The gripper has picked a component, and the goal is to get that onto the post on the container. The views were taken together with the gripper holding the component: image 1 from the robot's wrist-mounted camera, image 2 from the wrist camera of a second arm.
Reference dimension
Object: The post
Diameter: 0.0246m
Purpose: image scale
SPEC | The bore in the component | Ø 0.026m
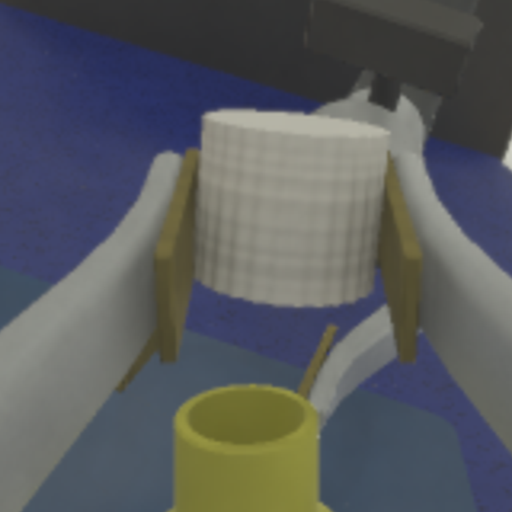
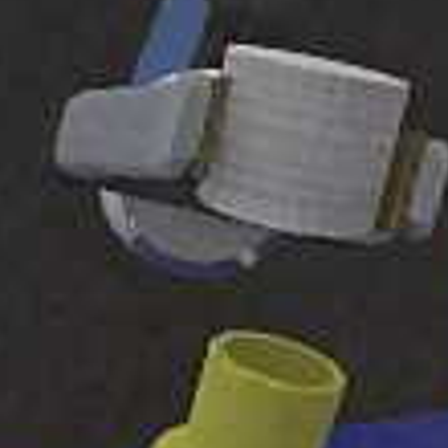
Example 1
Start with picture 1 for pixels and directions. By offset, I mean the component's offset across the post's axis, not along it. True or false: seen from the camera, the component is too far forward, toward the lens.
True
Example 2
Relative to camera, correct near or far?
Far
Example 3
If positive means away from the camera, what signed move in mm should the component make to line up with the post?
+3.5 mm
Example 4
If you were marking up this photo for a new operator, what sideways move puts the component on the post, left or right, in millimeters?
Left, 6.1 mm
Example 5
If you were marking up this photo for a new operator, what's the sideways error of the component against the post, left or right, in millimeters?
Right, 6.1 mm
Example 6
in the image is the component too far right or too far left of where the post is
too far right
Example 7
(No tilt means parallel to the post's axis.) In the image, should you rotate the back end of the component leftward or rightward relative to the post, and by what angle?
Leftward, 5°
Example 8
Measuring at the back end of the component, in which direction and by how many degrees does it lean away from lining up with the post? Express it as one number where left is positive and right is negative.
-5°
